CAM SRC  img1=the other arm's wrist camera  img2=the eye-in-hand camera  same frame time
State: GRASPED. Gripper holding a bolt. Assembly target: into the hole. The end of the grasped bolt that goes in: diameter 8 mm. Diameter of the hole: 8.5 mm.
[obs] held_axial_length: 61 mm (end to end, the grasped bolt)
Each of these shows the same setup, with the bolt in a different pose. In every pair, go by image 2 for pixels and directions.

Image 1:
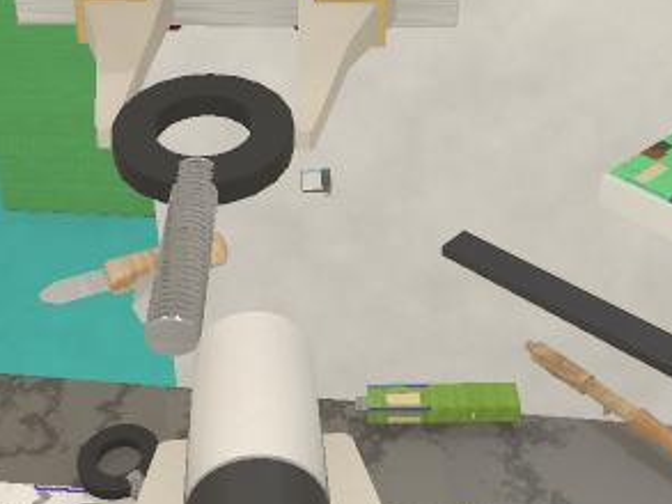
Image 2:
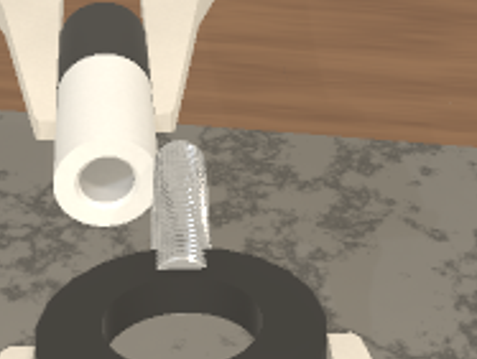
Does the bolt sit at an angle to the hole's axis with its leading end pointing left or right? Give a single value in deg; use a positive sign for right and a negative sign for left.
4
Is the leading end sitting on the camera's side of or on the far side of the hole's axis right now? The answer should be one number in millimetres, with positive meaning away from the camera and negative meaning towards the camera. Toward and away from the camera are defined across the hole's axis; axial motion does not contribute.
-2.9
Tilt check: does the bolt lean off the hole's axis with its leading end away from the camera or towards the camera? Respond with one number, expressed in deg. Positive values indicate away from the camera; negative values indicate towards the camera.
11
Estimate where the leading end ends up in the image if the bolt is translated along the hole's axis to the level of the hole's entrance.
(179,159)

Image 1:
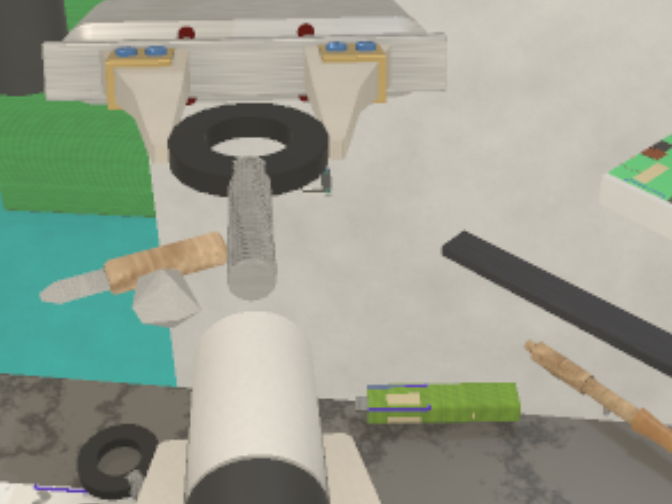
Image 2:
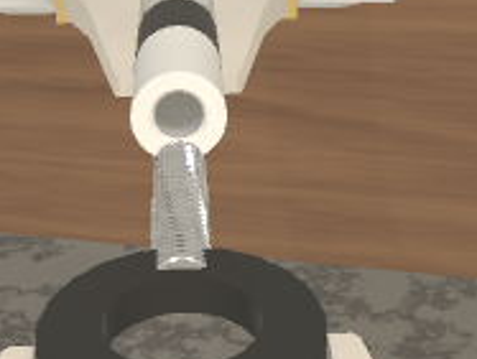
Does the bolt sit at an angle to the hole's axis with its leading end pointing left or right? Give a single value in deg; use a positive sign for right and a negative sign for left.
0
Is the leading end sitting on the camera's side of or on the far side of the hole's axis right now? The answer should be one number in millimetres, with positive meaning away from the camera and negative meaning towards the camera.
0.0
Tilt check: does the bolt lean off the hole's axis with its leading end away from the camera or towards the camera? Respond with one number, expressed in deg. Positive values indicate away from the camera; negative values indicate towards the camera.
0
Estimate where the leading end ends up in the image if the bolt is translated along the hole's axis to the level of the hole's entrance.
(178,116)

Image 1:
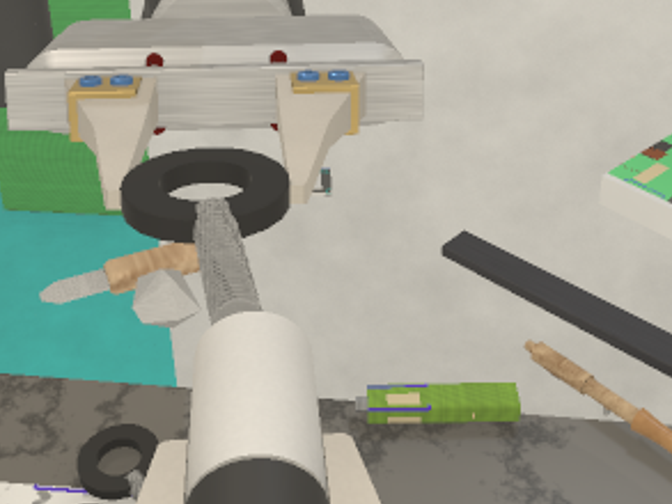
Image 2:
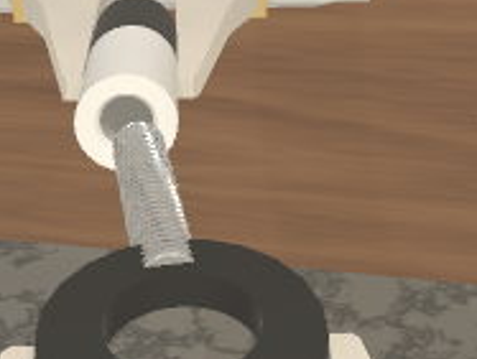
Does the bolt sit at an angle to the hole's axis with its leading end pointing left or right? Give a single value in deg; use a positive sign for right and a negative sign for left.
-8
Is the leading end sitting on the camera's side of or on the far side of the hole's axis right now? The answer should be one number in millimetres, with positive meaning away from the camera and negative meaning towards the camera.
-0.3
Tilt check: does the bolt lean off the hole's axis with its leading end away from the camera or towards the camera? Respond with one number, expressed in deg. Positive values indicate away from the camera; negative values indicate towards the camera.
-4
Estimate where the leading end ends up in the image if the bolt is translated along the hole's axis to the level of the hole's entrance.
(139,122)

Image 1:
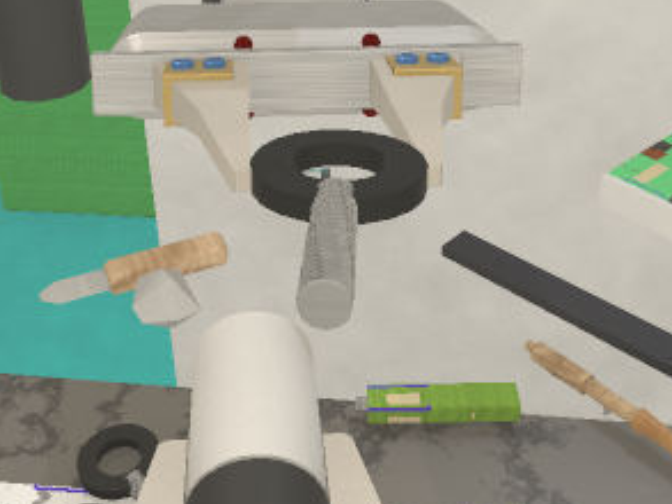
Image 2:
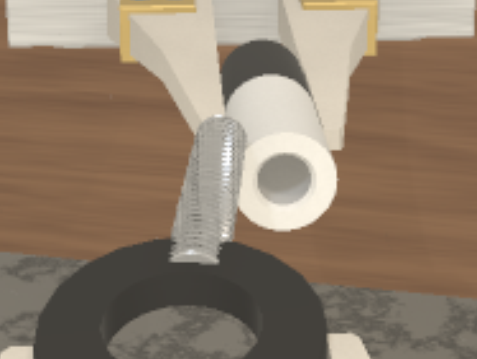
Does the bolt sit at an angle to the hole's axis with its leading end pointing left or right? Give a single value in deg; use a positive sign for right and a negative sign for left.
9
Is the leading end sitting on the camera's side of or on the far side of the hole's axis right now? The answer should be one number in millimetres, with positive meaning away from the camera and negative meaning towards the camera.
-9.6
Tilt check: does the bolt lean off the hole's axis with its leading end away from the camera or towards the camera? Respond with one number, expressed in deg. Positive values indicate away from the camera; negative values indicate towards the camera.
-4
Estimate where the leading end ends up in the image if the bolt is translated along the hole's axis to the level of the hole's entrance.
(221,134)

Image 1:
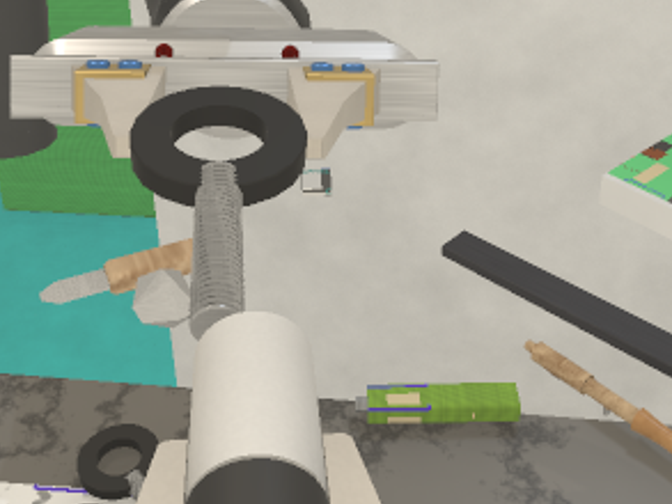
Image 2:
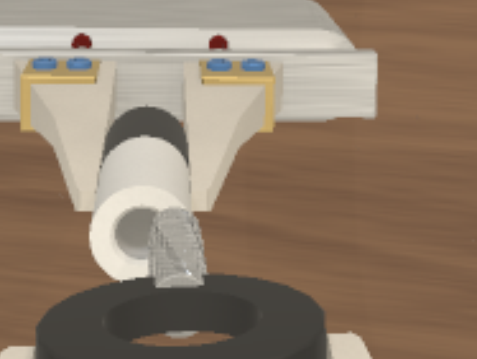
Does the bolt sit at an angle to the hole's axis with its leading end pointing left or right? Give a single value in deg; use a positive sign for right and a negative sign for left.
0
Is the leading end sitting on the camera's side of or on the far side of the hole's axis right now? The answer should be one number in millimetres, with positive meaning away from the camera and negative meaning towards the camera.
-2.3
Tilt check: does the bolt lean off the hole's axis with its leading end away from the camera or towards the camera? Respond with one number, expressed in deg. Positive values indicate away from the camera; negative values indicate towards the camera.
8
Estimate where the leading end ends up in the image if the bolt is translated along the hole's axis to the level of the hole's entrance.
(174,221)
